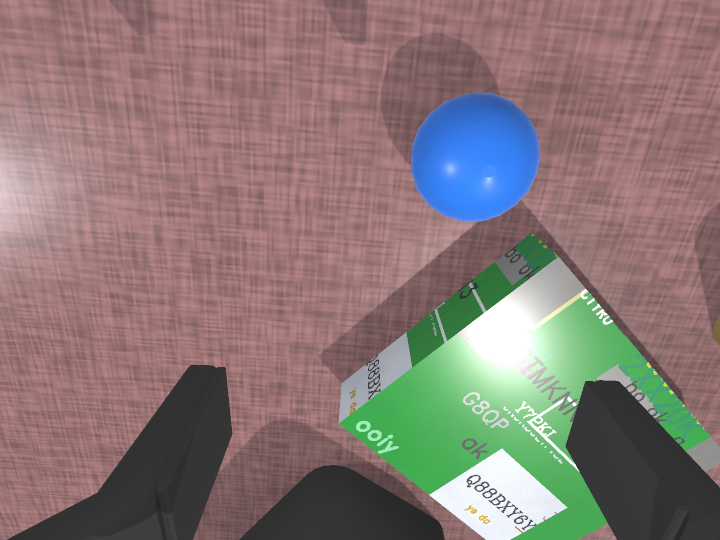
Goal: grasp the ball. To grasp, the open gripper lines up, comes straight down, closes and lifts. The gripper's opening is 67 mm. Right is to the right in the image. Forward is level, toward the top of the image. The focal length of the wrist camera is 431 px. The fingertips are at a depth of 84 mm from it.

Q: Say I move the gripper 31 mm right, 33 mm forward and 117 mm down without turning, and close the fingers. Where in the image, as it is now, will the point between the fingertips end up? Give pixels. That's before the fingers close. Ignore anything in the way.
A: [458, 147]

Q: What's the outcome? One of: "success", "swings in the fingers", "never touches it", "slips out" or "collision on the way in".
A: success
